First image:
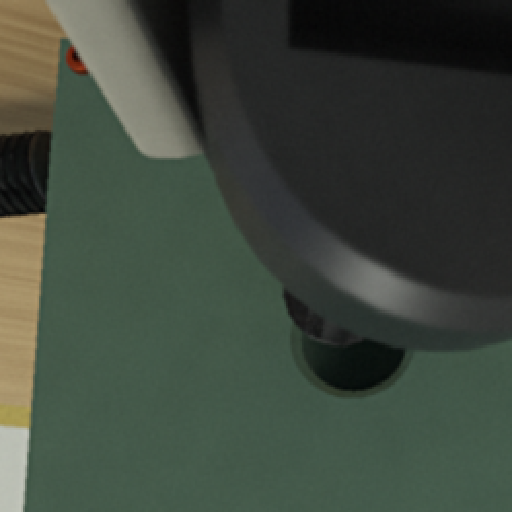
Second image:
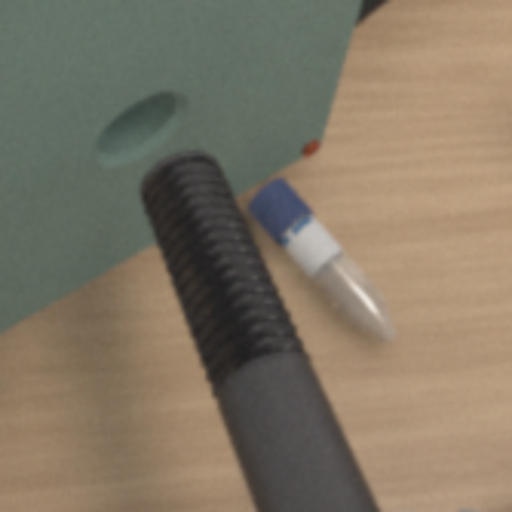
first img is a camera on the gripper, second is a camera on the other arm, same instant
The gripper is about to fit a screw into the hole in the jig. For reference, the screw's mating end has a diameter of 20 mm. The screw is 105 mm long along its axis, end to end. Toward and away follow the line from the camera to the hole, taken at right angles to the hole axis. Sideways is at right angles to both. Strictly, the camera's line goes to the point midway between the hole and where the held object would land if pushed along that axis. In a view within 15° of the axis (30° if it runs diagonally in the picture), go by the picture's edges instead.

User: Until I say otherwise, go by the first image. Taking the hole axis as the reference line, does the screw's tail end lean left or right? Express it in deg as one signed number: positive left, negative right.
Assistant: -8
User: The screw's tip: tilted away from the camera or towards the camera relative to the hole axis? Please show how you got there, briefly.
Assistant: Tip at (335, 292)
50 mm back along its center line: (373, 230)
If it were straight, that would be at (279, 139)
The difference has a component of 105.4 px towards the camera
At about 7.27 px/mm, that's 105.4 / 7.27 = 14.5 mm
Its tail end leans asin(14.5 / 50) = 17° that way, so its tip points away from the camera
So: away
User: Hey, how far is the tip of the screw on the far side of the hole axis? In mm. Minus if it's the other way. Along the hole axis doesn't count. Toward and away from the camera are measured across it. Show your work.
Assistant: The first image: tip at (335, 292), hole at (353, 336)
The second image: tip at (179, 179), hole at (142, 129)
Let g be the gap along the axis, d the offset away from the first image's camera, and s the offset to the right in the first image
s ≈ -0.3 mm
In the first image it looks 8.5 mm out along the axis: 0.35 g + 0.94 d = 8.5
In the second image it looks 14.1 mm out along the axis: 0.9 g + 0.44 d + 0.03 s = 14.1
Solving: g = 13.8 mm, d = 3.9 mm
So: 3.9
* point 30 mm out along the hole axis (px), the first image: (331, 274)
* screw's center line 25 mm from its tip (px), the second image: (216, 267)
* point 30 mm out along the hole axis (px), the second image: (213, 233)
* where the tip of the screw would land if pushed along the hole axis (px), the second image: (148, 134)
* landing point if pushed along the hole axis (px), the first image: (345, 319)
